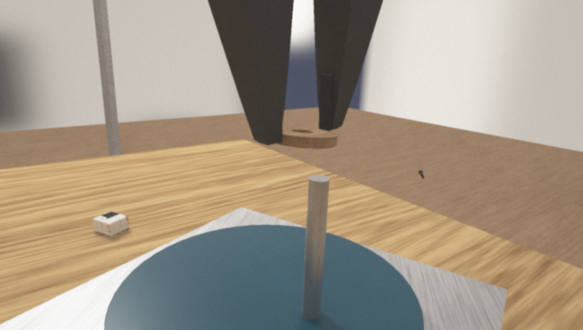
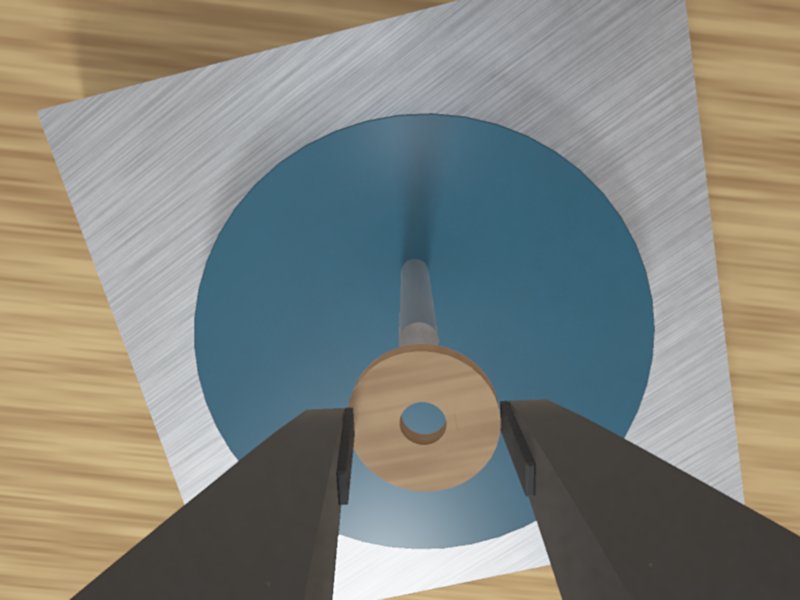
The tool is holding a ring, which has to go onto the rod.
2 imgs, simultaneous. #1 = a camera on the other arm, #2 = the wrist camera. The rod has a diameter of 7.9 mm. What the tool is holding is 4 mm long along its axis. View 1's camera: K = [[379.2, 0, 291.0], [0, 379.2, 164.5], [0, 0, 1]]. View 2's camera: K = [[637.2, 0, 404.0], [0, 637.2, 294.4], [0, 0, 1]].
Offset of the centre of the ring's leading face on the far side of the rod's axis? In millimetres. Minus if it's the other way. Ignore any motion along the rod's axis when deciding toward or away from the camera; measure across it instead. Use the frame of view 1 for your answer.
6

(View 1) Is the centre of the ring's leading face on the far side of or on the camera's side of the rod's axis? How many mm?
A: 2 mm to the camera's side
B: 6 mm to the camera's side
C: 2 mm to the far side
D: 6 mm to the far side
D

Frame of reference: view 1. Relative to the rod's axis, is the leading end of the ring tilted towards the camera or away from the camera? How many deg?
towards, 4°

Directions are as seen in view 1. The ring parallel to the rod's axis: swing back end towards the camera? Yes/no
yes

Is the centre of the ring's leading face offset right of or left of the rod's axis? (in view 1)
left

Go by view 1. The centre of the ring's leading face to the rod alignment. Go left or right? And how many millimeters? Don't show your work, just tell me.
right, 7 mm
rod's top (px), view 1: (319, 178)
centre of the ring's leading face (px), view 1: (301, 141)
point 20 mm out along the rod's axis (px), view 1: (322, 125)
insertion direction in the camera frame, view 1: [-0.04, 0.96, 0.29]
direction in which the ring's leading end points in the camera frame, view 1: [-0.09, 0.97, 0.23]
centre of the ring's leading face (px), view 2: (424, 413)
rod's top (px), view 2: (418, 341)
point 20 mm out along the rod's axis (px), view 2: (421, 381)
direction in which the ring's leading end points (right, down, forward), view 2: [0.08, -0.27, 0.96]
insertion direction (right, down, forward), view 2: [0.00, -0.26, 0.97]
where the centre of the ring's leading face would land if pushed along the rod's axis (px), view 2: (422, 386)
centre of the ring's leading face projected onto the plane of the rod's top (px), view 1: (300, 172)

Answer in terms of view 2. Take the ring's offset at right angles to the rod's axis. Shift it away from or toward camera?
Toward

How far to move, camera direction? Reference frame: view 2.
9 mm toward the camera.
